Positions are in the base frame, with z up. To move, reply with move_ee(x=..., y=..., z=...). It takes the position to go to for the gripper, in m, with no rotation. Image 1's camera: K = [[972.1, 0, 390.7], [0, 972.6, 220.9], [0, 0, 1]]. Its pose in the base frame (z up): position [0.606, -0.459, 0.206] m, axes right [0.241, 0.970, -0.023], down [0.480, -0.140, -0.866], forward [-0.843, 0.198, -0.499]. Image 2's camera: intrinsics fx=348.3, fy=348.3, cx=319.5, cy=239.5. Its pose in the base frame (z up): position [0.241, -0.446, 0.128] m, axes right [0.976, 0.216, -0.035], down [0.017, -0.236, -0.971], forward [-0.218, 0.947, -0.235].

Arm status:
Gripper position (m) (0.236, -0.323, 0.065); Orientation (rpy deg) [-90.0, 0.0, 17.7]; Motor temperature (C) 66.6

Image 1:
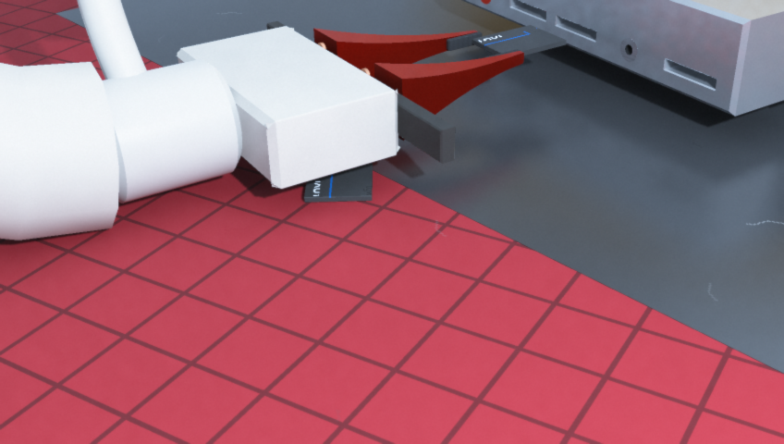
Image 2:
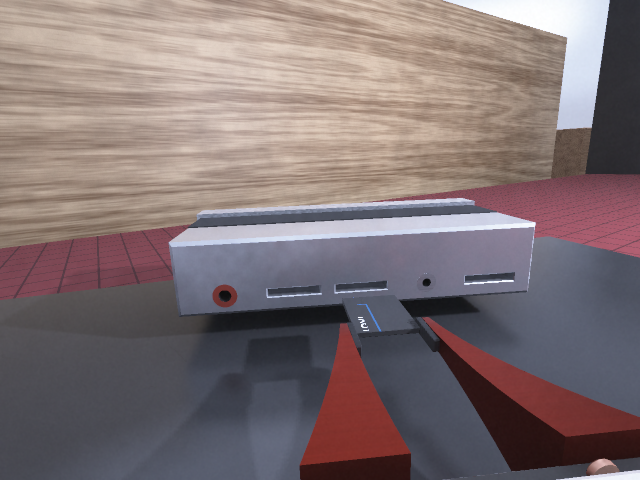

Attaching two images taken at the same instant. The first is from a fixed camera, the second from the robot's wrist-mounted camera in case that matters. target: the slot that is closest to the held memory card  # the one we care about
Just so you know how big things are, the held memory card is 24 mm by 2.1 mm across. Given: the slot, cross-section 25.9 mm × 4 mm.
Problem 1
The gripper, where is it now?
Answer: (0.236, -0.323, 0.065)
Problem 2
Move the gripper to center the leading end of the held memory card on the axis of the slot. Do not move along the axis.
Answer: move_ee(x=0.236, y=-0.323, z=0.065)
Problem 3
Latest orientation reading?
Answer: [-90.0, 0.0, 17.7]
